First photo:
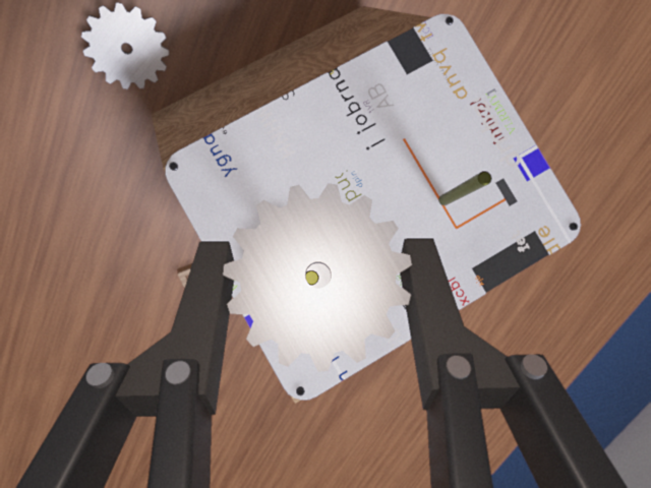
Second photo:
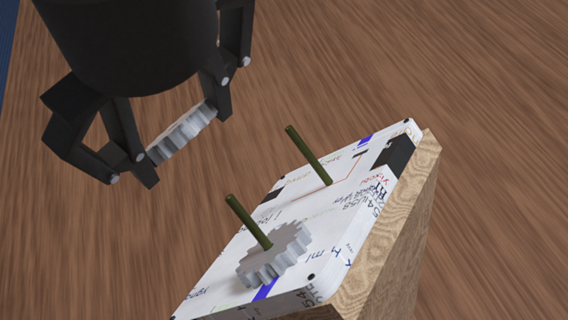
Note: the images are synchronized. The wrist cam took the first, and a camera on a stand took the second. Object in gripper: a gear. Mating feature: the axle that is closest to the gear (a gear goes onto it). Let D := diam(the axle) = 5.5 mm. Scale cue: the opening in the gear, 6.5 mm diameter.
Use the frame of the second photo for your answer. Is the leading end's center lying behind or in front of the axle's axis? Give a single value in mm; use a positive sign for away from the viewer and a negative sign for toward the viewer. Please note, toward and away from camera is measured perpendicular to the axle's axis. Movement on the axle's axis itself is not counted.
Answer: 0.3
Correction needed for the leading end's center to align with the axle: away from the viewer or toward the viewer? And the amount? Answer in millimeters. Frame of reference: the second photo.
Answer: toward, 0.3 mm
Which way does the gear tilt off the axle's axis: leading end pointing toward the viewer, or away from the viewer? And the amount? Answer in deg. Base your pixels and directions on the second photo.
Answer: toward, 1°
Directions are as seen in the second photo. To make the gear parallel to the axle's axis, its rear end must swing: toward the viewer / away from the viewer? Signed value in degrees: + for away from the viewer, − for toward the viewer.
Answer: -1
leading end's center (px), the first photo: (318, 276)
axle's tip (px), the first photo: (311, 277)
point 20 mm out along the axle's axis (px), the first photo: (313, 277)
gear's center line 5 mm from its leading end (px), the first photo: (318, 275)
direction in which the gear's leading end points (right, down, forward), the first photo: [-0.02, 0.11, 0.99]
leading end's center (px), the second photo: (184, 140)
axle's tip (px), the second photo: (228, 196)
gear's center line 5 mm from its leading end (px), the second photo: (178, 132)
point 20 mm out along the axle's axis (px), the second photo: (204, 166)
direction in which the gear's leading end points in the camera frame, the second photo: [0.64, 0.74, 0.21]
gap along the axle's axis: 36.9 mm
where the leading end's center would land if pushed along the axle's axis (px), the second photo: (228, 195)
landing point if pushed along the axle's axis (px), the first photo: (313, 277)
